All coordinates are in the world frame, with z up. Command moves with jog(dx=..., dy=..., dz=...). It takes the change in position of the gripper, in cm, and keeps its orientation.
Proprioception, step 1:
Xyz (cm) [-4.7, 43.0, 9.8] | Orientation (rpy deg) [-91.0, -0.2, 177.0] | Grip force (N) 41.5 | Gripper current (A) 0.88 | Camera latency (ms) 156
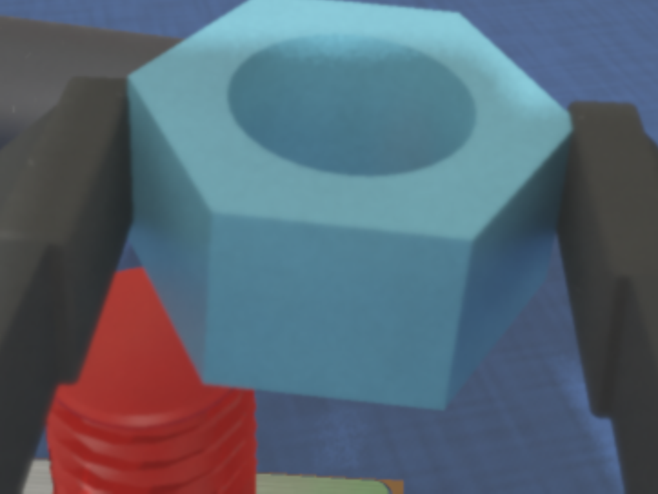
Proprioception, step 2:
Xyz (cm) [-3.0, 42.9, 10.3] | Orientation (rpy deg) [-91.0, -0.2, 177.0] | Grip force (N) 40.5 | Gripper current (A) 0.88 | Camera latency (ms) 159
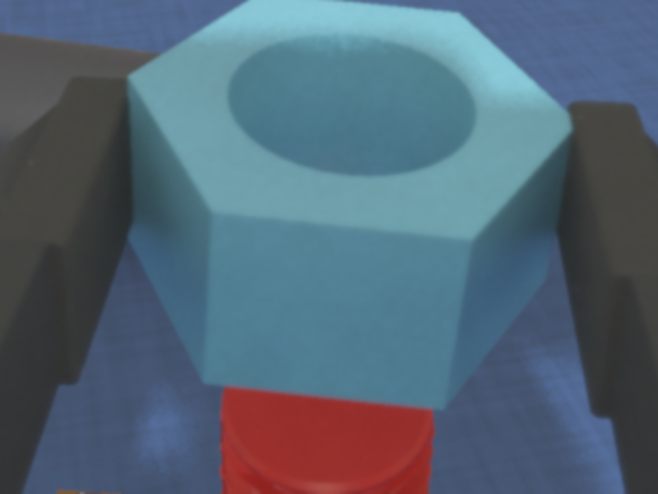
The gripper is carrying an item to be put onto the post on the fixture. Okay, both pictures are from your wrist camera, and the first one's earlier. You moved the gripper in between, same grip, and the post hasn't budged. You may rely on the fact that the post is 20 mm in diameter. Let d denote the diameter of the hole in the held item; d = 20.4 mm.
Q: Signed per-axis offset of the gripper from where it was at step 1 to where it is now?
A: [1.7, -0.1, 0.5]
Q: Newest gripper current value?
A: 0.88 A
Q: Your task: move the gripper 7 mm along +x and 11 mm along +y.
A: jog(dx=0.7, dy=1.1, dz=0.0)
